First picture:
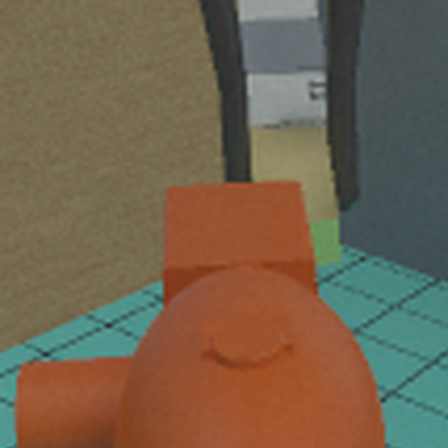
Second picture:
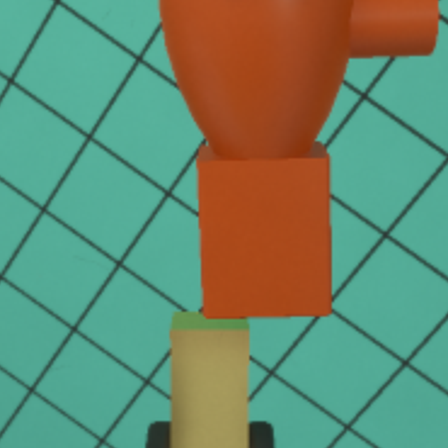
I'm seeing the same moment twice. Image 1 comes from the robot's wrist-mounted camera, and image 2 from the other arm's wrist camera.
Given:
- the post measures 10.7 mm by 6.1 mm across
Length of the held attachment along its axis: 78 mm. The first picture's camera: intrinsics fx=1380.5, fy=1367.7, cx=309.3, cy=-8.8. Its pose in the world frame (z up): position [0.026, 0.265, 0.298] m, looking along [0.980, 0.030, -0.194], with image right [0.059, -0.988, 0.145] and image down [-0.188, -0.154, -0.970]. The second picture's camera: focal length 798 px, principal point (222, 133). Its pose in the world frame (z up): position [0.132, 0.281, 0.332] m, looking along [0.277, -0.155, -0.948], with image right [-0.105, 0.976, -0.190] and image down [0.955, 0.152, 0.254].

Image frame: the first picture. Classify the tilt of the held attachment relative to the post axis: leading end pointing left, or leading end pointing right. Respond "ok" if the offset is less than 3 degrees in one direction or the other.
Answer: ok

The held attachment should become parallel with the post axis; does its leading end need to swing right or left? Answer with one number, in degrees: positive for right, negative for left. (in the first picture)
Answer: 2

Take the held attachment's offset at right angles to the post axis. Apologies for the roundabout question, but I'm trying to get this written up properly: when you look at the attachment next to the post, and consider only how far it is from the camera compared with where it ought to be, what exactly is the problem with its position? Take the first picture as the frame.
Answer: It's too close to the camera

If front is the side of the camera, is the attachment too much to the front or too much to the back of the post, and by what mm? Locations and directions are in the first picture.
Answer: Too much to the front, 5.4 mm.

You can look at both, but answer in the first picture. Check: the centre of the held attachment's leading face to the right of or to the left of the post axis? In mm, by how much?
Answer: left, 7.4 mm

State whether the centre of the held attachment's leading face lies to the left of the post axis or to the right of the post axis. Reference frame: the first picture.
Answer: left

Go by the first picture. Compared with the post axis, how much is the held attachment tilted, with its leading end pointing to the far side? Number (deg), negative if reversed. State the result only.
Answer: -1
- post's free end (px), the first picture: (297, 244)
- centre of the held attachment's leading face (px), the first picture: (235, 225)
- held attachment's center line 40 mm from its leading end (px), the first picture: (249, 425)
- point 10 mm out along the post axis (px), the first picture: (300, 283)
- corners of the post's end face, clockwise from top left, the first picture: (253, 223), (339, 220), (340, 263), (255, 267)
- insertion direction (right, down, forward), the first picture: [-0.05, -0.29, 0.96]
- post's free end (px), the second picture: (210, 321)
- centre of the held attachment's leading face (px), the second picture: (265, 301)
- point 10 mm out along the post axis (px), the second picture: (210, 251)
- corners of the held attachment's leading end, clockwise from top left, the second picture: (205, 287), (323, 284), (333, 316), (202, 320)
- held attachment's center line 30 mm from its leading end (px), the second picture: (259, 70)
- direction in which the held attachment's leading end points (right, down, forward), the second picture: [0.03, 0.99, 0.16]
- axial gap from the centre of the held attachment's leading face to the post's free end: 5.1 mm
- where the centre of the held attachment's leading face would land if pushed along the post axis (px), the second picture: (265, 338)
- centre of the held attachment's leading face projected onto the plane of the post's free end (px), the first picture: (235, 207)

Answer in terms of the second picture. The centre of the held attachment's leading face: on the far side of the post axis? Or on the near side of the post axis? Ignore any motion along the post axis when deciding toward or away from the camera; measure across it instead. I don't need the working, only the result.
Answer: near side
